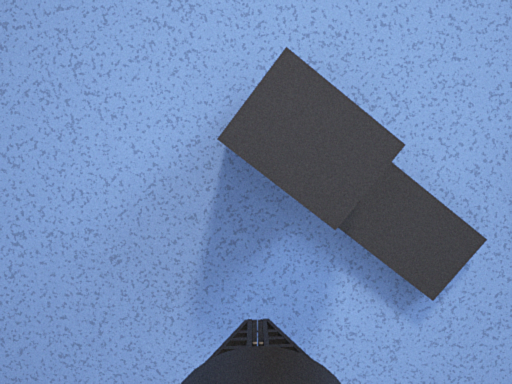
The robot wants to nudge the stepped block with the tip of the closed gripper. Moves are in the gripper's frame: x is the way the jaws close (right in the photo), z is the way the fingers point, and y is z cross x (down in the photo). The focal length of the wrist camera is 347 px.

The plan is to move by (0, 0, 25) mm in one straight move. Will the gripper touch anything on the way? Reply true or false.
false

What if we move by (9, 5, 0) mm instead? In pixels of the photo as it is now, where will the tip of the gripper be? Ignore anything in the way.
(276, 336)

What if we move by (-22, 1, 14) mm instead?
(213, 313)

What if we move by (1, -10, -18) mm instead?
(260, 326)

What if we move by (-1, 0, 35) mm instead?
(253, 293)

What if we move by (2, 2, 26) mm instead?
(259, 303)

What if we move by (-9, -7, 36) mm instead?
(240, 281)
